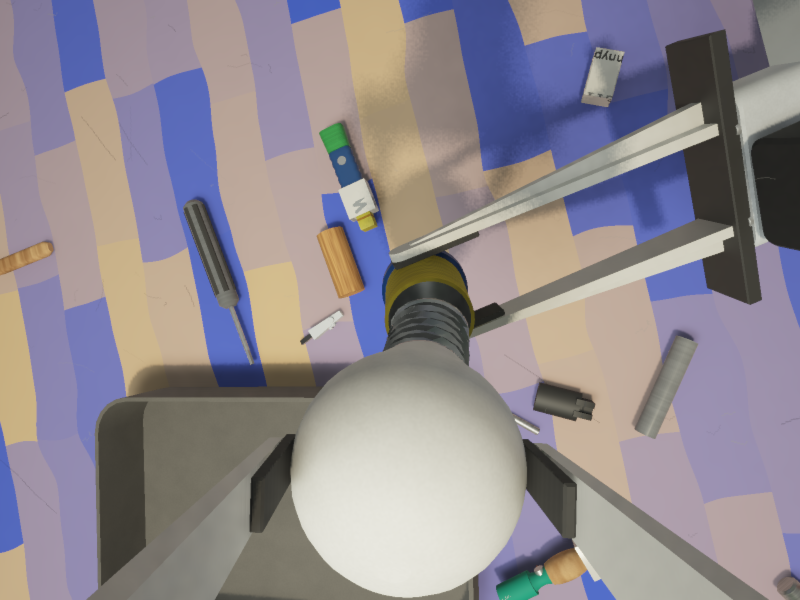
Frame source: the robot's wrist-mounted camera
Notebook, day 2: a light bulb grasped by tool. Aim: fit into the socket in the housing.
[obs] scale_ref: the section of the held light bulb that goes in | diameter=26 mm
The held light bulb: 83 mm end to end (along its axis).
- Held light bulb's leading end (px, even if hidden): (429, 331)
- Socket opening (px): (429, 320)
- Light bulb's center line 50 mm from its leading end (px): (411, 441)
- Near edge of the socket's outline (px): (423, 282)
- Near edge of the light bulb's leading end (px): (424, 299)
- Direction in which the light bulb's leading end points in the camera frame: [0.14, -0.47, 0.87]
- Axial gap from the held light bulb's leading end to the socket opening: 0.0041 m
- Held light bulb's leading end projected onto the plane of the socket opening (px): (429, 326)

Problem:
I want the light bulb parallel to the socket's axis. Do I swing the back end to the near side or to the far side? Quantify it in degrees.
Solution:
Near side, 6 deg

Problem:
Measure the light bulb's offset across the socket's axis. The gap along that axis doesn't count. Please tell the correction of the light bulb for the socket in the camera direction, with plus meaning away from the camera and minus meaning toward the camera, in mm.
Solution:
-1.9 mm

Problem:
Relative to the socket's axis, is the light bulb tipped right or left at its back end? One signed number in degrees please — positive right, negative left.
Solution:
-9

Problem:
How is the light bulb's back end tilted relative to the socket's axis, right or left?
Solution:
Left
